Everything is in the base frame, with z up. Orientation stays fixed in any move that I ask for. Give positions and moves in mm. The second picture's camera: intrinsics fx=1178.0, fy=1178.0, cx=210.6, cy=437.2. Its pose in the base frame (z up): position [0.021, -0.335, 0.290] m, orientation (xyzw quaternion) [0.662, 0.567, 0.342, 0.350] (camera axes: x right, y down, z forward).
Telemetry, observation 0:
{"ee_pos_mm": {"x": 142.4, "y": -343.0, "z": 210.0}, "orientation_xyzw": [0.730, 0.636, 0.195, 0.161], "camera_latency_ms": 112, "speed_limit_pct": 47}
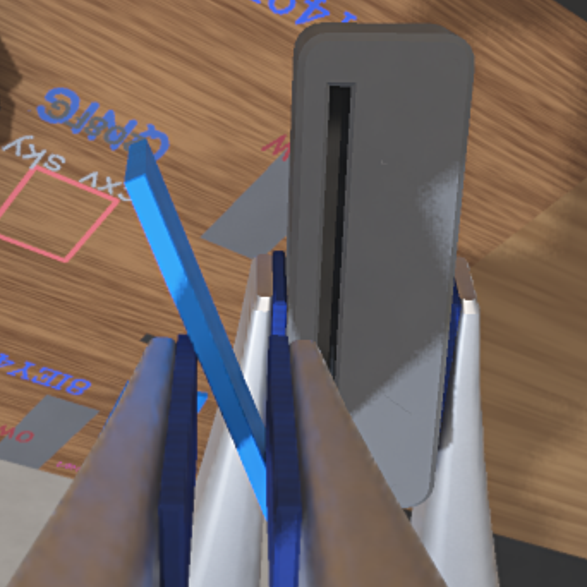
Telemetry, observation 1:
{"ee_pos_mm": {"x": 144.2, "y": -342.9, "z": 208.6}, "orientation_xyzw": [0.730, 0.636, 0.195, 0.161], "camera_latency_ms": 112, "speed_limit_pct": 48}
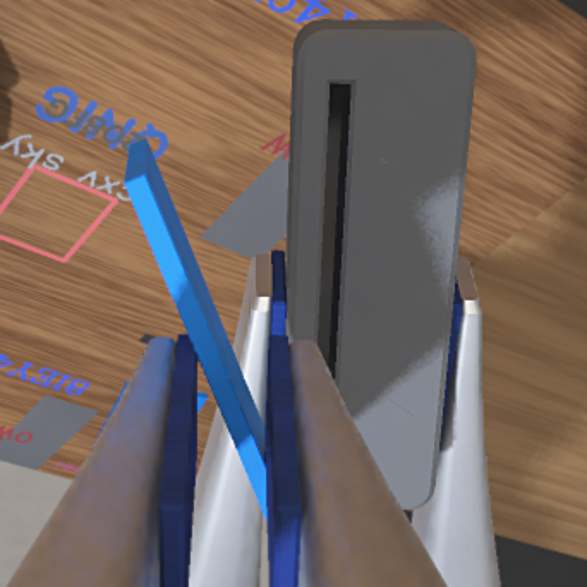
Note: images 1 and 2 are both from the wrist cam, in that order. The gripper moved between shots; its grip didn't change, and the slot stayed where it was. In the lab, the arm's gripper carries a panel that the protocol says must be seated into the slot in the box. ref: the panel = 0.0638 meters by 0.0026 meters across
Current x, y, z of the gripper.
{"x": 144.2, "y": -342.9, "z": 208.6}
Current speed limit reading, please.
48%
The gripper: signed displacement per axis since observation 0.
{"x": 1.8, "y": 0.1, "z": -1.4}
